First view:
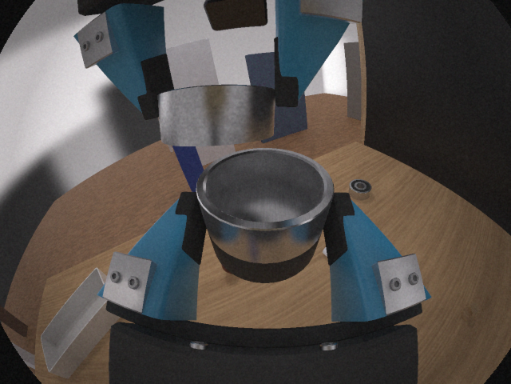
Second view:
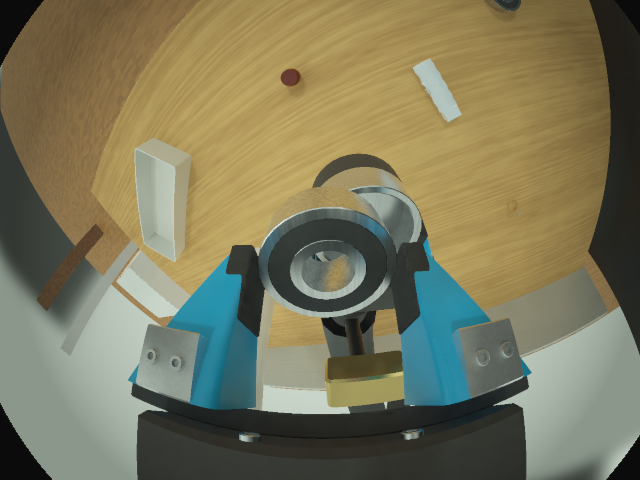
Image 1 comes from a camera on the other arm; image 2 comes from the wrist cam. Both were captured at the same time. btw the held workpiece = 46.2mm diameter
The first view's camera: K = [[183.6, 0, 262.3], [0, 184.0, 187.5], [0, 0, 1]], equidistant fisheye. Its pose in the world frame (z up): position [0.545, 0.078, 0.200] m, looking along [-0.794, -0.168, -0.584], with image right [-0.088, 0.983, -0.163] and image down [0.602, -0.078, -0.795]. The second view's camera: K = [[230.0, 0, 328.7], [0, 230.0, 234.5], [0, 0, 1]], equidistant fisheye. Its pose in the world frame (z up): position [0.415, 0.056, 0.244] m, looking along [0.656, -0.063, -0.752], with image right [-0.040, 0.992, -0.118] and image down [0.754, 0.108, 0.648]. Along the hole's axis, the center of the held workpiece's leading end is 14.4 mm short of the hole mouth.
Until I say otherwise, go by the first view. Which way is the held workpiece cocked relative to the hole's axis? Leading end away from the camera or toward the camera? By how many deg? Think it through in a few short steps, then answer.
Leading end at [217, 132]
10 mm back along its center line: [216, 108]
If it were straight, that would be at [214, 109]
The difference has a component of 1.0 px away from the camera
At about 0.57 px/mm, that's 1.0 / 0.57 = 1.8 mm
Its back end leans asin(1.8 / 10) = 10° that way, so its leading end points toward the camera
Answer: Toward, 10 degrees

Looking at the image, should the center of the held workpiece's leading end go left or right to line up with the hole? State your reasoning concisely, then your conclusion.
Leading end at [217, 132], hole at [265, 176]
Gap along the axis ≈ 14.4 mm
Pushed straight in, it lands at [221, 163]
Its miss has a component of 42.8 px left
Scale that way ≈ 2.39 px/mm
Offset = 42.8 / 2.39 = 17.9 mm
Answer: Right

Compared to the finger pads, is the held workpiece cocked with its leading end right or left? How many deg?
Left, 3 degrees

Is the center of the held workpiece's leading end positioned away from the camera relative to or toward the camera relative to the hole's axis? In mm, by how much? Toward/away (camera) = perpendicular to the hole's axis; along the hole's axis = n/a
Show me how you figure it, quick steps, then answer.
The first view: leading end at [217, 132], hole at [265, 176]
The second view: leading end at [325, 243], hole at [367, 236]
Let g be the gap along the axis, d the offset away from the first view's camera, and s the offset to the right in the first view
s ≈ -17.9 mm
In the first view it looks 17.9 mm out along the axis: 0.84 g + 0.54 d + 0.08 s = 17.9
In the second view it looks -1.4 mm out along the axis: 0.68 g - 0.73 d + 0.08 s = -1.4
Solving: g = 14.4 mm, d = 13.4 mm
Answer: Away, 13.4 mm

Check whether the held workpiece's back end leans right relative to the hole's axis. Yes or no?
Yes

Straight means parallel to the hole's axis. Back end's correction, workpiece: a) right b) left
b
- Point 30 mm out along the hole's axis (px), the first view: [265, 97]
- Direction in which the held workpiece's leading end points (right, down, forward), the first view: [-0.03, 0.89, 0.45]
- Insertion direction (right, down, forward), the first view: [0.00, 0.80, 0.60]
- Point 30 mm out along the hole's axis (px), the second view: [379, 288]
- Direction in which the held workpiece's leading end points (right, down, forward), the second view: [-0.07, -0.51, 0.86]
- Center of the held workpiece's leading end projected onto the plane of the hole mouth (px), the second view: [324, 220]
